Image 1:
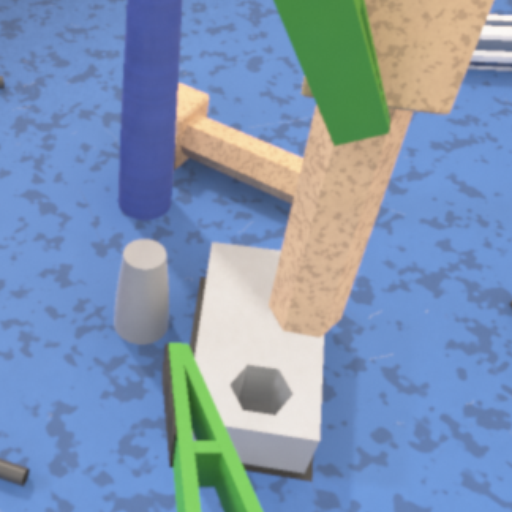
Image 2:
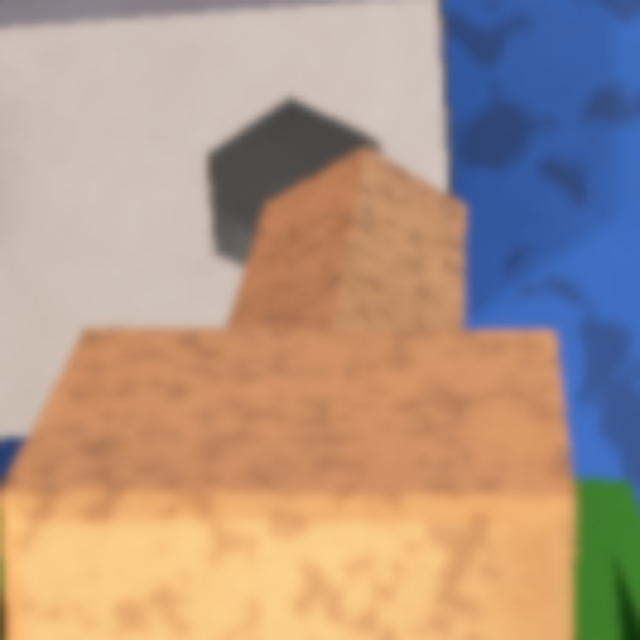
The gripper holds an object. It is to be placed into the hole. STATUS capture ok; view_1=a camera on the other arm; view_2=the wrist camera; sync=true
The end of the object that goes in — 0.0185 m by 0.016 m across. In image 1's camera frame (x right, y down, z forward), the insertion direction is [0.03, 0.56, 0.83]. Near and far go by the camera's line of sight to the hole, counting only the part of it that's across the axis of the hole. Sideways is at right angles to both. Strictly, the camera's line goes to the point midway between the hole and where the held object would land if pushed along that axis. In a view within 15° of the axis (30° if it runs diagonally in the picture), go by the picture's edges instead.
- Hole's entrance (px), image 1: (261, 389)
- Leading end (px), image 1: (304, 312)
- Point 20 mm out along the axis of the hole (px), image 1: (271, 353)
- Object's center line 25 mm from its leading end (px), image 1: (325, 239)
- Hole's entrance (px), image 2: (297, 197)
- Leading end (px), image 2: (366, 259)
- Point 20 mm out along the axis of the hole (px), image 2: (307, 244)
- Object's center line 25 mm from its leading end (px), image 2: (353, 343)
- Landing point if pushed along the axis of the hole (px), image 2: (332, 150)
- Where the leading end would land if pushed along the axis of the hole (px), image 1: (274, 401)
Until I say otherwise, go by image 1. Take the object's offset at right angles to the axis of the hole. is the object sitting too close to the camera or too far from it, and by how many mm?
too close to the camera, 2.9 mm
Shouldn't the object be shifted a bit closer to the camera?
No
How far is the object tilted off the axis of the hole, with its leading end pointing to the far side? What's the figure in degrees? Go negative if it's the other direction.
-6
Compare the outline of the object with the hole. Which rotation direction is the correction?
Counterclockwise
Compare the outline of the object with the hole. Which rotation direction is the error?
Clockwise
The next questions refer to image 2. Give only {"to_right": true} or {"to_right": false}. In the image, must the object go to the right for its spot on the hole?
{"to_right": false}
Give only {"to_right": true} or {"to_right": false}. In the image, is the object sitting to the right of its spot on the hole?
{"to_right": true}
